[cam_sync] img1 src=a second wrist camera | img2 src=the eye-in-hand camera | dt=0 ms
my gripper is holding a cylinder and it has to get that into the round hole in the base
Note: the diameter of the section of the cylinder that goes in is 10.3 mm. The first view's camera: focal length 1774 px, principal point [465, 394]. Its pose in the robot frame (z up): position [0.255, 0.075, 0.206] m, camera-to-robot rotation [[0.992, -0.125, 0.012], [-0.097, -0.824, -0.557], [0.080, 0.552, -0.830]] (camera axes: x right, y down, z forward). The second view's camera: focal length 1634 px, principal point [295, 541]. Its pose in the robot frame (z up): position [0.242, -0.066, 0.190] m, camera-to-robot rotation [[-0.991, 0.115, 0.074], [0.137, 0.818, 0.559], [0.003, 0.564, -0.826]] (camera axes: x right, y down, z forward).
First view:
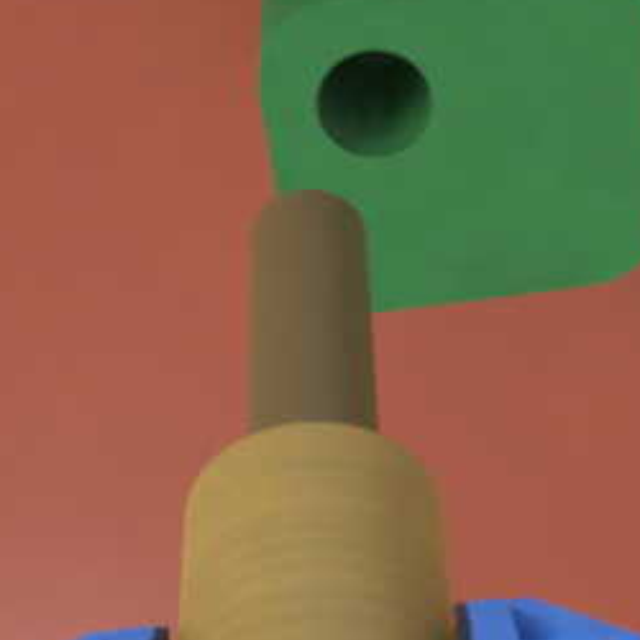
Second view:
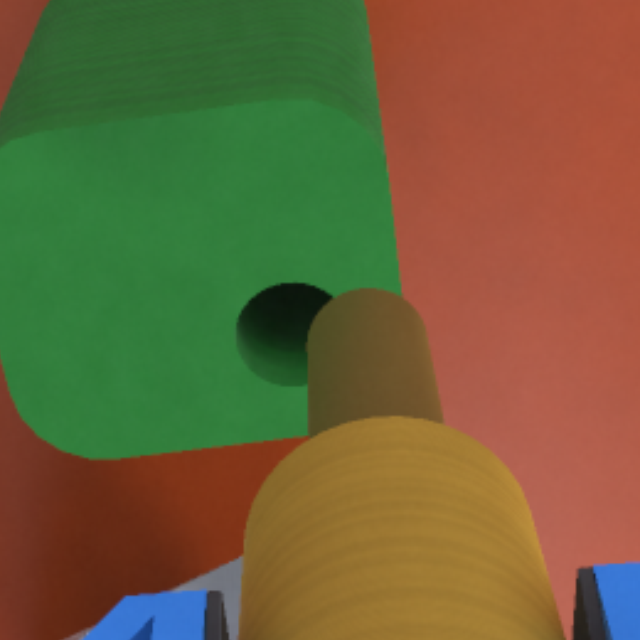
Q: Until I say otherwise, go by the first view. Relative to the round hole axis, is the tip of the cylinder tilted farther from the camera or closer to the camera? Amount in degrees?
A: Closer, 6°
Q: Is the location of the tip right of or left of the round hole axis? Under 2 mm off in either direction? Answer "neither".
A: Left
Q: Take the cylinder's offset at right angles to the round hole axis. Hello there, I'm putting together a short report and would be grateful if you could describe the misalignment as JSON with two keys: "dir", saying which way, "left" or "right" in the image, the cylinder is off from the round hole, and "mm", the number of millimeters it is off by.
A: {"dir": "left", "mm": 6.6}
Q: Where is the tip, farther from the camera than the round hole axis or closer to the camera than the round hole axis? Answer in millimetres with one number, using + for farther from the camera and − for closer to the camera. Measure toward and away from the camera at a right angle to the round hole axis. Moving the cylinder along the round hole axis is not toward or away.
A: 6.1
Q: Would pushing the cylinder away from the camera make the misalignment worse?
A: Yes
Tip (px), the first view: [309, 237]
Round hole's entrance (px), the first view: [374, 104]
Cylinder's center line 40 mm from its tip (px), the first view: [315, 553]
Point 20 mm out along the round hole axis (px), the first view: [383, 202]
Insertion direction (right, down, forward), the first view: [-0.08, -0.55, 0.83]
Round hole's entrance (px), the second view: [293, 335]
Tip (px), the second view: [367, 345]
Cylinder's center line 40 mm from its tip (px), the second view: [391, 576]
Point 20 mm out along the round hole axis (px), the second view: [293, 444]
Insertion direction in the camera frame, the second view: [0.00, -0.56, 0.83]
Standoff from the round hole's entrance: 14.4 mm
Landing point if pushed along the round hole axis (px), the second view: [361, 273]
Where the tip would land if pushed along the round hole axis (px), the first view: [308, 166]
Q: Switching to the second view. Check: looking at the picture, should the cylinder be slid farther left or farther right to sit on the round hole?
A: Farther left
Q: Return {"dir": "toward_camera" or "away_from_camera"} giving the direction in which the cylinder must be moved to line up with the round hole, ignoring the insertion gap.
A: {"dir": "away_from_camera"}
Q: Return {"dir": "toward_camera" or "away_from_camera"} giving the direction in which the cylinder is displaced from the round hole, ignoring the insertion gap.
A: {"dir": "toward_camera"}
